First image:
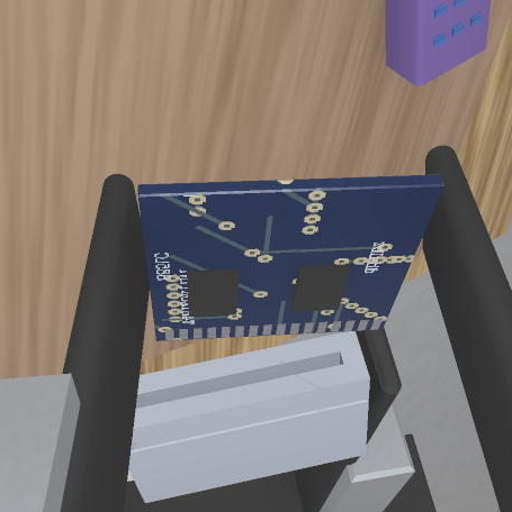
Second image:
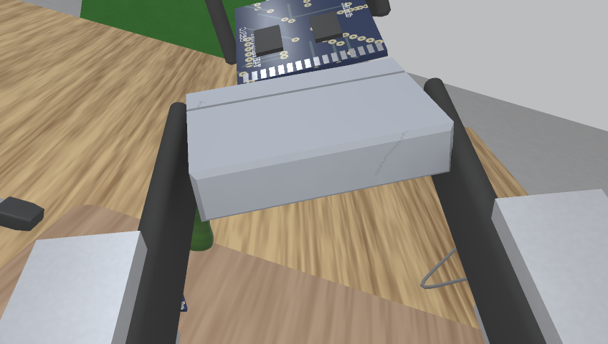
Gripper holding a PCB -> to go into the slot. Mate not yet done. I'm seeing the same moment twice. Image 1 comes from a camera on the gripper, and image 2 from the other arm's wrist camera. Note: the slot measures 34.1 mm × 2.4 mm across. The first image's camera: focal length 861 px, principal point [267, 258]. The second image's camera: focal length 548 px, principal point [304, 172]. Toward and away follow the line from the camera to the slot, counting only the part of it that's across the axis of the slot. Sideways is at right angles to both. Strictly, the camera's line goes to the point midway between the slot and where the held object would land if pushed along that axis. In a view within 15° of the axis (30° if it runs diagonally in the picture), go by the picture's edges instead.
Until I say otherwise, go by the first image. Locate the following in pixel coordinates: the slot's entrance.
[236, 380]
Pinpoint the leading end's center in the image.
[270, 330]
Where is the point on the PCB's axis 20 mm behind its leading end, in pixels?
[280, 266]
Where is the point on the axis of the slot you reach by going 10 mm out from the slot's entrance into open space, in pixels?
[230, 347]
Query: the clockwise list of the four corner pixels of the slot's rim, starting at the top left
[128, 396], [340, 351], [343, 364], [130, 409]
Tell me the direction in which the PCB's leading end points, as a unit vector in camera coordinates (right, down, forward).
[-0.06, 0.49, 0.87]
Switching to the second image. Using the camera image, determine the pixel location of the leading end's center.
[312, 71]
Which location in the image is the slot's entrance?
[293, 96]
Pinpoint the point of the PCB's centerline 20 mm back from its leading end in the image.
[302, 28]
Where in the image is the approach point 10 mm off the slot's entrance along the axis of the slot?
[285, 77]
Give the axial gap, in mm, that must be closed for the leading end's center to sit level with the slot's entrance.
12 mm
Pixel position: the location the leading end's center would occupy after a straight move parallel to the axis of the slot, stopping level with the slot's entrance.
[324, 92]
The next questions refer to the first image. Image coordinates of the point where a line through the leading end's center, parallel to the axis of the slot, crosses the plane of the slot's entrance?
[275, 370]
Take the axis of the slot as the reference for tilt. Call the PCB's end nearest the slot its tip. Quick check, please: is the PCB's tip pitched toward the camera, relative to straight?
No
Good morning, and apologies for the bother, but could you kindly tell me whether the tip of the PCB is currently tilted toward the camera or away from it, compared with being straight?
Away
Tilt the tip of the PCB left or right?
Right
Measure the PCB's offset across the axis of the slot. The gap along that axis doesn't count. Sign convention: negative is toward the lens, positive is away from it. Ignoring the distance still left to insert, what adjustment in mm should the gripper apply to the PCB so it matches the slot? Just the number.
-1
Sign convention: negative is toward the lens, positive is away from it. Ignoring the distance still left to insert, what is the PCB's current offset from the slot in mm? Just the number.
1
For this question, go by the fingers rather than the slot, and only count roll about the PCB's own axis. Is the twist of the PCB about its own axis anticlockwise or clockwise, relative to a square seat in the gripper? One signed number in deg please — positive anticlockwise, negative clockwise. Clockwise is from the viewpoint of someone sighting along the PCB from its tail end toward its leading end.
1.1
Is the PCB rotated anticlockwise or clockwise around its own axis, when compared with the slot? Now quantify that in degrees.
6.8° clockwise
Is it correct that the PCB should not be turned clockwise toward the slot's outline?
Yes
